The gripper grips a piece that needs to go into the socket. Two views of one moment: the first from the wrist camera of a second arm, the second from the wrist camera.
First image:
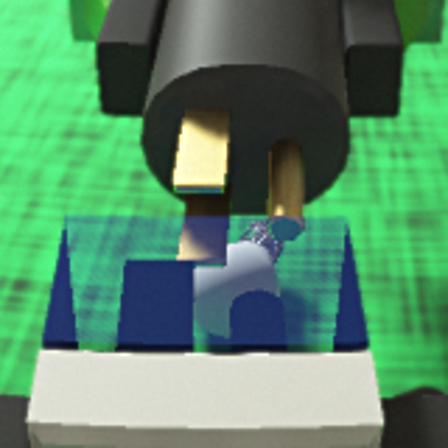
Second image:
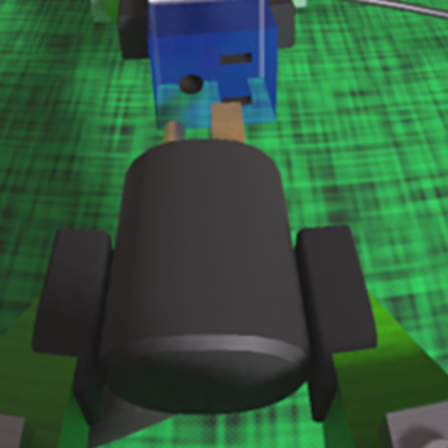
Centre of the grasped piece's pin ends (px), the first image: (240, 229)
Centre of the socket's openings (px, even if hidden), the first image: (205, 308)
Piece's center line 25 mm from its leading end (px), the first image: (246, 123)
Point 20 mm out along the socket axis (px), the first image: (206, 203)
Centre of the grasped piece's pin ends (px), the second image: (202, 127)
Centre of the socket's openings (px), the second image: (215, 82)
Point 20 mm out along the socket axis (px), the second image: (223, 134)
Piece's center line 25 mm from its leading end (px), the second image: (203, 209)
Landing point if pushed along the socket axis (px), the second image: (197, 87)
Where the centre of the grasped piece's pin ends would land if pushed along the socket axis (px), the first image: (243, 314)
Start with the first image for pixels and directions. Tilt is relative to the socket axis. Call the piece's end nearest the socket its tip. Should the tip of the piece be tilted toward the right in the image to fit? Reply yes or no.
yes
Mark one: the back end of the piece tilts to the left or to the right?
right
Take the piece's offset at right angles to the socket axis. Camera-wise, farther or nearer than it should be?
Farther
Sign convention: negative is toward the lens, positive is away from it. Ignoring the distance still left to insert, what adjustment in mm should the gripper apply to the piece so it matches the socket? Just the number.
-1.1
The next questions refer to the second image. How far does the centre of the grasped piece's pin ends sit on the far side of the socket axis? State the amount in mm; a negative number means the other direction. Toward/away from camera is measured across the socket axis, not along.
0.7
